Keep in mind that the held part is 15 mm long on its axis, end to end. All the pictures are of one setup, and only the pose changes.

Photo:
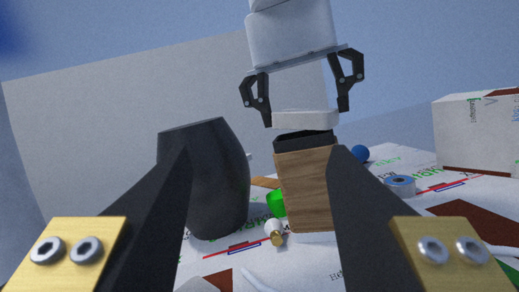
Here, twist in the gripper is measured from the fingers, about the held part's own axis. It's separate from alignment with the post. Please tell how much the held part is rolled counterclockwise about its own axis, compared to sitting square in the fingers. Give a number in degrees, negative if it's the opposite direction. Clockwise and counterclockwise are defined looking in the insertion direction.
-17

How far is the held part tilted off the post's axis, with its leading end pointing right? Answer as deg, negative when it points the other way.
-10

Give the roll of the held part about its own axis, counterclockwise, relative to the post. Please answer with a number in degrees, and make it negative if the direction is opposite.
-17

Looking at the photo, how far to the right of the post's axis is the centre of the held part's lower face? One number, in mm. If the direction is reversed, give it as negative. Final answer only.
4.0

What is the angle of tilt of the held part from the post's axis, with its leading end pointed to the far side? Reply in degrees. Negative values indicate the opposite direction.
1

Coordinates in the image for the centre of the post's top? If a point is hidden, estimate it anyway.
(302, 133)

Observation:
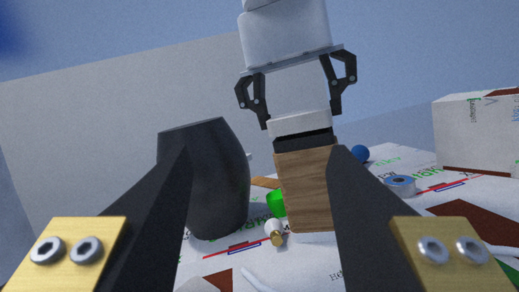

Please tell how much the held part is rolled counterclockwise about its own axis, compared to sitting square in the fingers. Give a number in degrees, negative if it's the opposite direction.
0

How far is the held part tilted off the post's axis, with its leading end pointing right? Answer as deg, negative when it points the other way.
0

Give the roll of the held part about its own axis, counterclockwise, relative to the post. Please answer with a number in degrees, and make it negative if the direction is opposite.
0

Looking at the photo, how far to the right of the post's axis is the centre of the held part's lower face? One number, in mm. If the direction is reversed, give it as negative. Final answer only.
0.0

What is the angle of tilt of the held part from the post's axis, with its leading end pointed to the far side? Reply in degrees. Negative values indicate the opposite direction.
0

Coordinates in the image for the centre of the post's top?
(302, 133)

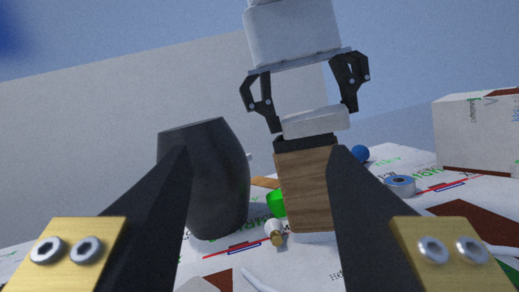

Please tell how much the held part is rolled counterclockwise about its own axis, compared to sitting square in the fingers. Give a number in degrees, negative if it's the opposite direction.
-22

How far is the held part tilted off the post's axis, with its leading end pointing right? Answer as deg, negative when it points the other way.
0

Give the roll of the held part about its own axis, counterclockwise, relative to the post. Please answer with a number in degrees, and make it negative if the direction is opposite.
1

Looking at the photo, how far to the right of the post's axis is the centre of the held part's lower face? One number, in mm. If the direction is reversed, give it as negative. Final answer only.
13.2

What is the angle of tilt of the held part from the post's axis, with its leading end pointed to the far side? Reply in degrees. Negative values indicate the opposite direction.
5

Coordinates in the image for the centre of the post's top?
(302, 133)

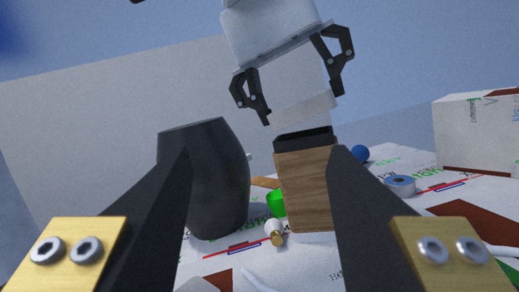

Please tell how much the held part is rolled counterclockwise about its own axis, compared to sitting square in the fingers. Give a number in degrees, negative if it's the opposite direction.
1

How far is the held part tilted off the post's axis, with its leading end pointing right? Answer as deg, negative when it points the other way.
11

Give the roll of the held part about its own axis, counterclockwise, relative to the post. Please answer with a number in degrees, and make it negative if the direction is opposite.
-1

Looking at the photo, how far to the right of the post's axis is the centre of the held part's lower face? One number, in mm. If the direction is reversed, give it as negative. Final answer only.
5.5

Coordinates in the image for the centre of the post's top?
(302, 133)

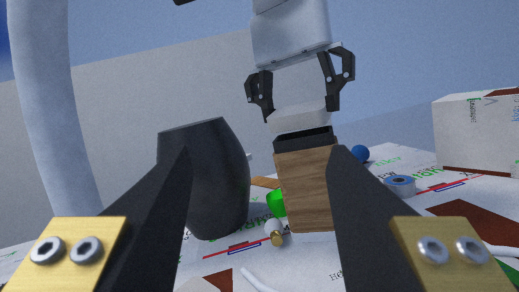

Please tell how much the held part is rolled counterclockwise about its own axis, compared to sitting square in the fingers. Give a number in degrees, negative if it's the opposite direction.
3

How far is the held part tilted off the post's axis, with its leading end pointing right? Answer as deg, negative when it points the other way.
2

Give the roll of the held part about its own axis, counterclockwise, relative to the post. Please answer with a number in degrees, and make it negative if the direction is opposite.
-12

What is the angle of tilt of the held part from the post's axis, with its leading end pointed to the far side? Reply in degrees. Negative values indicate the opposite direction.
8

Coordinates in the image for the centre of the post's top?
(302, 133)

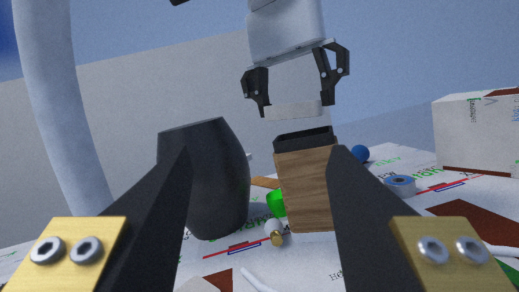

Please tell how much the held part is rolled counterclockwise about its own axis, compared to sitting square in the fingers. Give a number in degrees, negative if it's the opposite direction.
12

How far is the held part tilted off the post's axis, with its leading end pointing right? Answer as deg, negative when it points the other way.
-6

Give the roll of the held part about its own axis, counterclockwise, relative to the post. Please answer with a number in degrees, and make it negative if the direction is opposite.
-5

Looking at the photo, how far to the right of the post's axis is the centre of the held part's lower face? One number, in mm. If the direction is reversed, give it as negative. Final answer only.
-3.7

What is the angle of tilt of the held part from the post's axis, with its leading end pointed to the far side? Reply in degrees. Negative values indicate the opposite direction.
-3

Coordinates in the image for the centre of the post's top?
(302, 133)

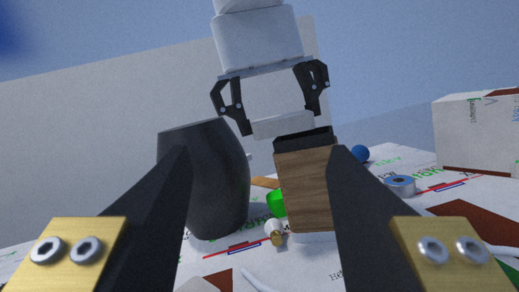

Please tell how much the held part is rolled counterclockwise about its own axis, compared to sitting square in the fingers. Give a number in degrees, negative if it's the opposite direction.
-16

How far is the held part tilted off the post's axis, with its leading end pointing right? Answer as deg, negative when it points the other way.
-2

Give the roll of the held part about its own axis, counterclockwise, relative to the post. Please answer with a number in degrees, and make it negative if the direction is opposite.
15

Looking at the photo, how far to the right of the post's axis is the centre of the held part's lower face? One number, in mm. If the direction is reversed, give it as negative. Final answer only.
-18.3

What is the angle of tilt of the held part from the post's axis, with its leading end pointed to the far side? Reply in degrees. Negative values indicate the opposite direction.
0

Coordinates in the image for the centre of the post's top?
(302, 133)
